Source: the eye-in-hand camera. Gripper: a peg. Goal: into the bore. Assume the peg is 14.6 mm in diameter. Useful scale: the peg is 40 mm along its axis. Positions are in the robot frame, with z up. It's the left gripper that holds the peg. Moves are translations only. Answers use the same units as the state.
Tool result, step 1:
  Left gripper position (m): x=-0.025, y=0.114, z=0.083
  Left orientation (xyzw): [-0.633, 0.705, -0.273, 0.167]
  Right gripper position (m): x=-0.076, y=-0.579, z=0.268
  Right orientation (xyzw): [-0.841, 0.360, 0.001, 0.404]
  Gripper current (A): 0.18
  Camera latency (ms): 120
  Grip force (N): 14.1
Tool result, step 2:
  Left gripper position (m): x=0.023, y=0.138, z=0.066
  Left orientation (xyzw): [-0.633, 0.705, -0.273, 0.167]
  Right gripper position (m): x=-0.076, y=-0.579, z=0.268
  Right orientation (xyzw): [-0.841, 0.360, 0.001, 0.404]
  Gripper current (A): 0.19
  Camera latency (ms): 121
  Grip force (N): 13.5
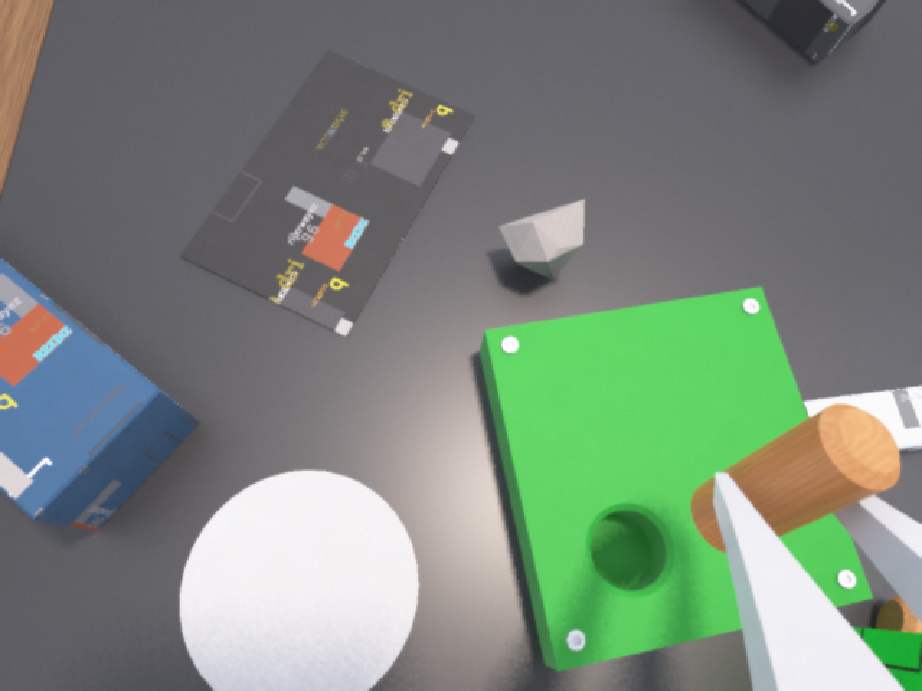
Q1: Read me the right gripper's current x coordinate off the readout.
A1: -0.076 m
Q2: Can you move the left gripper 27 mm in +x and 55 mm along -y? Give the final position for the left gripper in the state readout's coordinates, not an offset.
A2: x=0.050, y=0.083, z=0.066
